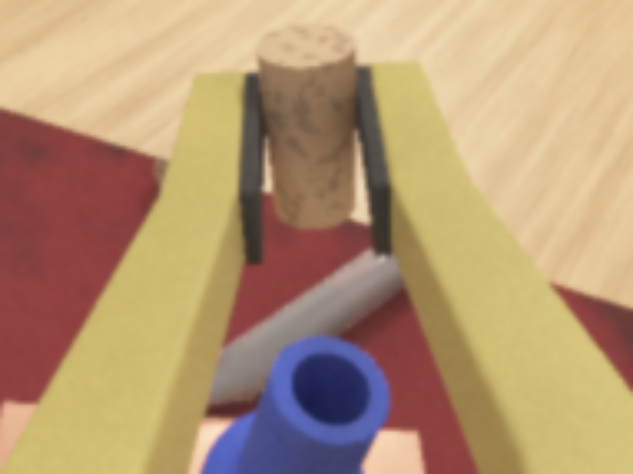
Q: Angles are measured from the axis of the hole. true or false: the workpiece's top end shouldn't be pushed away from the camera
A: true

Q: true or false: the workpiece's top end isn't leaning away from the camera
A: false

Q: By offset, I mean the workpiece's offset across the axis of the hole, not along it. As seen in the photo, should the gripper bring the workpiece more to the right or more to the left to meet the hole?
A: It should bring it more to the right.

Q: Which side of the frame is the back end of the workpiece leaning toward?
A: Left

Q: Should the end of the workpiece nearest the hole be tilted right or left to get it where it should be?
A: left

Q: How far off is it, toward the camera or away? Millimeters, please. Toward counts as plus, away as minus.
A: -3 mm
